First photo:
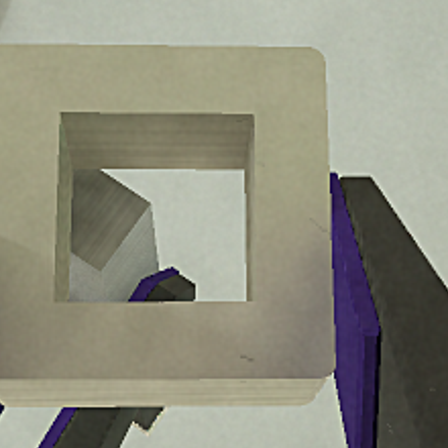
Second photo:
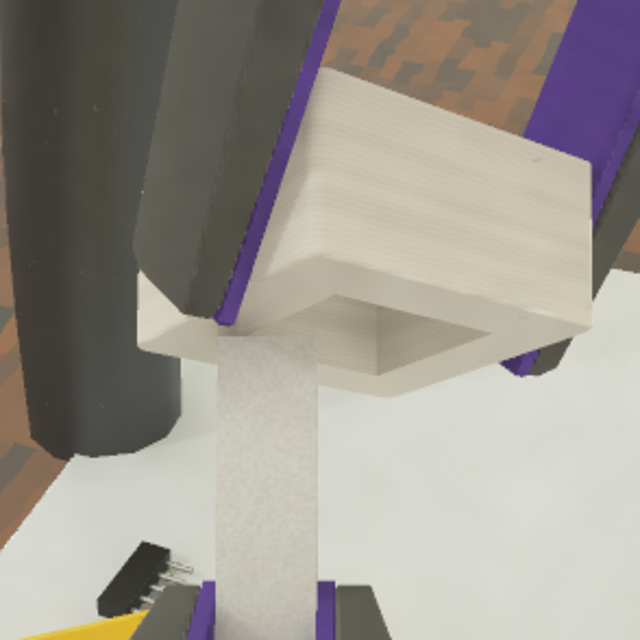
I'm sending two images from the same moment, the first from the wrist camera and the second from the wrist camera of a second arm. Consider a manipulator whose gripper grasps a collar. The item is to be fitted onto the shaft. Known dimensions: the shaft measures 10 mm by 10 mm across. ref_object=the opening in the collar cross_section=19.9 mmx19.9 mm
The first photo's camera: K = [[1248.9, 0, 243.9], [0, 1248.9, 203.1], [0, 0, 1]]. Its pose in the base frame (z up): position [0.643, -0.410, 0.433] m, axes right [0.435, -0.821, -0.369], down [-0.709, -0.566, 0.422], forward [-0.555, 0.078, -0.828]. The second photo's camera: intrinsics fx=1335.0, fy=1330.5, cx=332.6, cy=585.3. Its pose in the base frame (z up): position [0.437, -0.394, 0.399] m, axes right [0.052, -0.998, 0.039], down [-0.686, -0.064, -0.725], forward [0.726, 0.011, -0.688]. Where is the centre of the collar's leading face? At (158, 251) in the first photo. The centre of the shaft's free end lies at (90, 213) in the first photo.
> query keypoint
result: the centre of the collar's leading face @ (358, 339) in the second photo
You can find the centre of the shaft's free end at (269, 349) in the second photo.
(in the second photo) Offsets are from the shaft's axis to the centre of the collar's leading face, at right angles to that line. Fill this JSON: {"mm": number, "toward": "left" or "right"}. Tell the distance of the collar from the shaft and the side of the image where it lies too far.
{"mm": 9.3, "toward": "right"}
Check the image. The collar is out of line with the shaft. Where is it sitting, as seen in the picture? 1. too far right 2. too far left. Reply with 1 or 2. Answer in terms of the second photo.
1
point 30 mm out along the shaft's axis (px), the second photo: (270, 74)
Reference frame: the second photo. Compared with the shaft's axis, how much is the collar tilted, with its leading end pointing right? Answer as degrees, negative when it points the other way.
-1
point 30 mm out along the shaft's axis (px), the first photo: (63, 120)
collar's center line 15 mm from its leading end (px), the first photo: (156, 212)
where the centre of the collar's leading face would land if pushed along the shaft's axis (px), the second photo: (358, 350)
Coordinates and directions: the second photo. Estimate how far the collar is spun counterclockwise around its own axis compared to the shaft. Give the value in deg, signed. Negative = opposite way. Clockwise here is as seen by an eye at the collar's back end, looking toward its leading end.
35
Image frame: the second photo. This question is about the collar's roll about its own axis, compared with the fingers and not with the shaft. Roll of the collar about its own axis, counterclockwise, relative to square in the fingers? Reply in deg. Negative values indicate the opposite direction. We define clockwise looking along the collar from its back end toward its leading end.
0
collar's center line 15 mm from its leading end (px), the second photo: (359, 202)
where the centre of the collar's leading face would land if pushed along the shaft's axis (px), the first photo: (158, 254)
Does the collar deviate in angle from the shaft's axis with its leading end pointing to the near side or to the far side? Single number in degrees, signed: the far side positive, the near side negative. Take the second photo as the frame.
-1
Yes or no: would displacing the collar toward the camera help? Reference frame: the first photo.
No
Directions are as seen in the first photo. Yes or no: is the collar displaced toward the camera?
Yes
